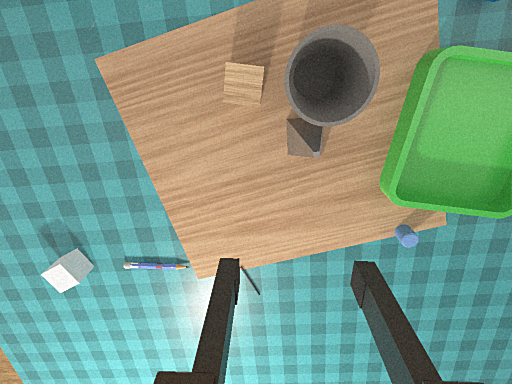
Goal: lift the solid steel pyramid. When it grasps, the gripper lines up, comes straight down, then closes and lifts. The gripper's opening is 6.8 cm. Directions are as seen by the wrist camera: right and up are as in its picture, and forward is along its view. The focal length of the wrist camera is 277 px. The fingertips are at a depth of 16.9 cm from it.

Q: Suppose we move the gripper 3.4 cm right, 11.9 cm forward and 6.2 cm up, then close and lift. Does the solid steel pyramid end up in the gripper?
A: No
